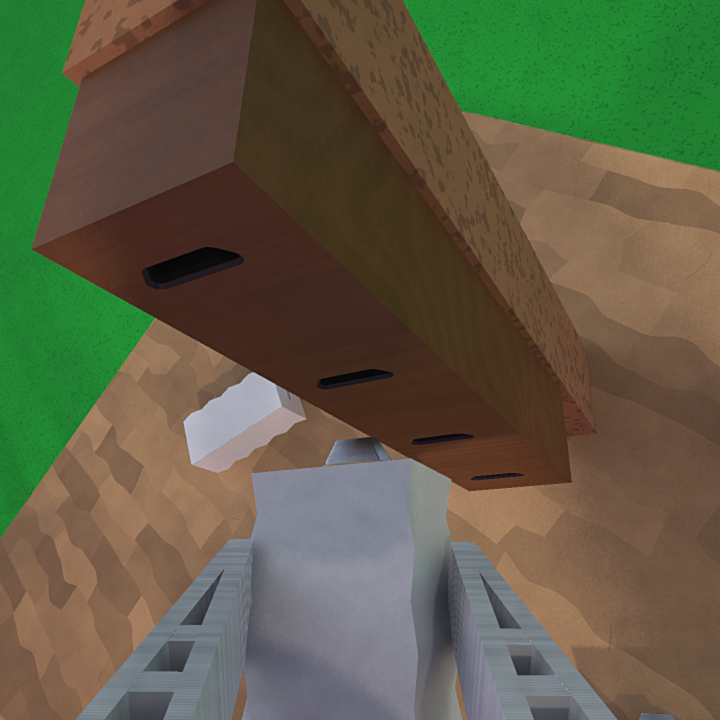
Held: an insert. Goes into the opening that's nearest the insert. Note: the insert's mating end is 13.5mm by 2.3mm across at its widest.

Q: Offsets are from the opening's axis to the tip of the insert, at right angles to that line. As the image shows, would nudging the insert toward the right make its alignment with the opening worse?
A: Yes

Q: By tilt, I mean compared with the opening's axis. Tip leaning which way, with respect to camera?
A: Toward the camera.

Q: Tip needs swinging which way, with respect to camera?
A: Away from the camera.

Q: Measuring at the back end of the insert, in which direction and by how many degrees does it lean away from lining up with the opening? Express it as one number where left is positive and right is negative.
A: -1.8°

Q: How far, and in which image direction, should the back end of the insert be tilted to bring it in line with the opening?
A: 1.8° to the left

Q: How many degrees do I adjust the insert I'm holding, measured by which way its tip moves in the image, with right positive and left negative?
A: 1.8°

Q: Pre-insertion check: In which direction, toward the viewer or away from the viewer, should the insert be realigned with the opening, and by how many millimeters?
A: Toward the viewer, 1.4 mm

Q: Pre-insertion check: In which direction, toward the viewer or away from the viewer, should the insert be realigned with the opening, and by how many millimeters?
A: Toward the viewer, 1.4 mm

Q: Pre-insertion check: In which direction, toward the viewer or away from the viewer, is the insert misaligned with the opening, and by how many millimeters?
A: Away from the viewer, 1.4 mm
